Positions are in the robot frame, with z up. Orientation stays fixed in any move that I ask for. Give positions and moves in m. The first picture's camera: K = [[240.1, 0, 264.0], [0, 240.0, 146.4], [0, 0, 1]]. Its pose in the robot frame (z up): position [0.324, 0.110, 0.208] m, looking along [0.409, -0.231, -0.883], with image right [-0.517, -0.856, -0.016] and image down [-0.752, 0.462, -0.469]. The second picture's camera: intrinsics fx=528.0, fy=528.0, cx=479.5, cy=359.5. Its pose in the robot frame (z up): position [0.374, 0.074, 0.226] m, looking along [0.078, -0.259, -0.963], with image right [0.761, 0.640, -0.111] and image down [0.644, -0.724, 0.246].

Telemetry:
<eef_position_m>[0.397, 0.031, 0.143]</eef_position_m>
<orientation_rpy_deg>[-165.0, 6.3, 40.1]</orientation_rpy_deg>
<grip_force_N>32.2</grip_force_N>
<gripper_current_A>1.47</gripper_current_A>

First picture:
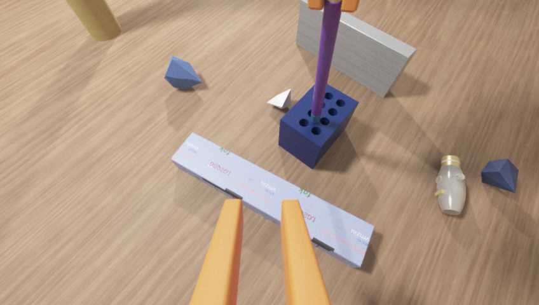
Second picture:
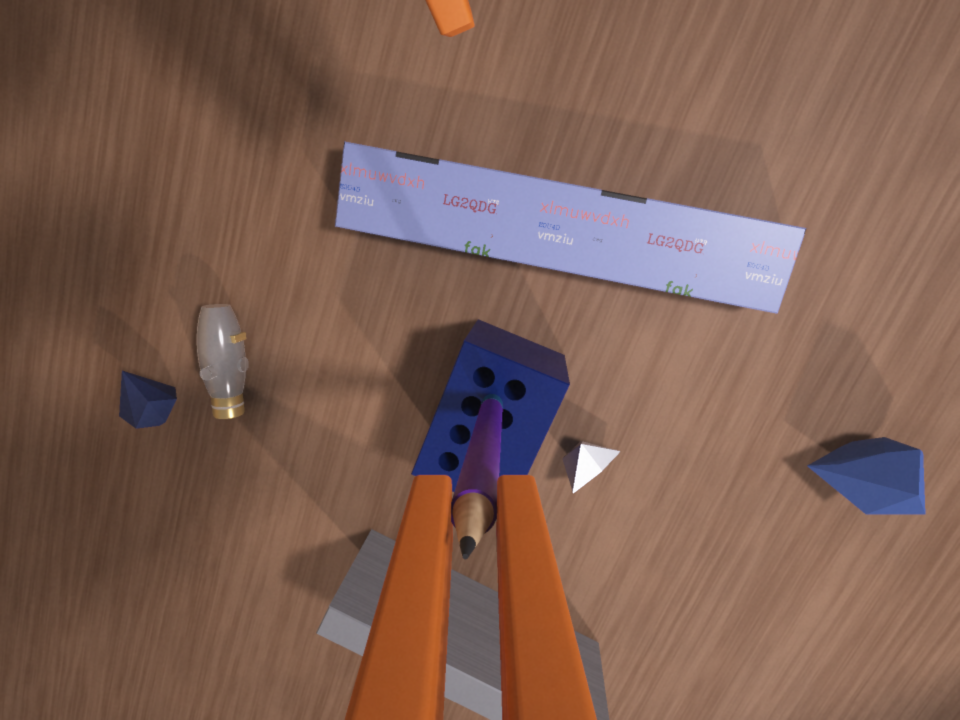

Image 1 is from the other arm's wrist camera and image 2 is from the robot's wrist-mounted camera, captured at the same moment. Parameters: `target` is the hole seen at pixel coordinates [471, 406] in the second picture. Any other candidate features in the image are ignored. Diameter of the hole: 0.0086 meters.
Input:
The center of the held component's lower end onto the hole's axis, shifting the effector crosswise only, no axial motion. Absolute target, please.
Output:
[0.392, 0.024, 0.143]

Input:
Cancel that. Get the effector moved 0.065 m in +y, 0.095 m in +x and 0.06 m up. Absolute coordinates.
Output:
[0.492, 0.096, 0.203]
